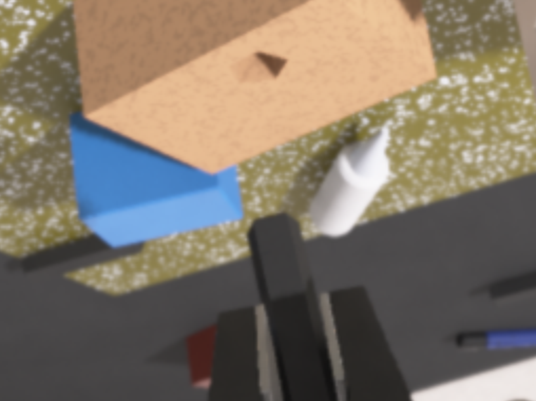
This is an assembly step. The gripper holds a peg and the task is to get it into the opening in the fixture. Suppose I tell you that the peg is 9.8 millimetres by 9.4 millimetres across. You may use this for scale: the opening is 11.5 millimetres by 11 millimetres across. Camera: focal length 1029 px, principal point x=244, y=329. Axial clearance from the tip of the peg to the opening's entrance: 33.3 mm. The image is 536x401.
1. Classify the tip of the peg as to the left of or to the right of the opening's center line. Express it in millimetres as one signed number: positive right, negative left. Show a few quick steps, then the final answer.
Leading end at x=271, y=222, opening at x=258, y=68
Gap along the axis ≈ 33.3 mm
Pushed straight in, it lands at x=247, y=57
Its miss has a component of 9.1 px left
Scale that way ≈ 5.28 px/mm
Offset = 9.1 / 5.28 = 1.7 mm
=> -1.7
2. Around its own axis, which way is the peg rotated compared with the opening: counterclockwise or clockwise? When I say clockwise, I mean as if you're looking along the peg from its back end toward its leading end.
Clockwise
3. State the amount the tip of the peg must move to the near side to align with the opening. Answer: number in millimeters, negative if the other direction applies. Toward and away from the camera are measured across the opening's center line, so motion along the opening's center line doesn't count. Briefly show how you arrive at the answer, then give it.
Leading end at x=271, y=222, opening at x=258, y=68
Gap along the axis ≈ 33.3 mm
Pushed straight in, it lands at x=247, y=57
Its miss has a component of 12.0 px to the near side
Scale that way ≈ 2.73 px/mm
Offset = 12.0 / 2.73 = 4.4 mm
=> -4.4
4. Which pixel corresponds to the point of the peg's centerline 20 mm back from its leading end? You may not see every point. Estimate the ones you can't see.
x=294, y=328
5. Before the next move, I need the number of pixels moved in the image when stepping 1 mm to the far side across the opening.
2.7
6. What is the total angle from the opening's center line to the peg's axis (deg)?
4
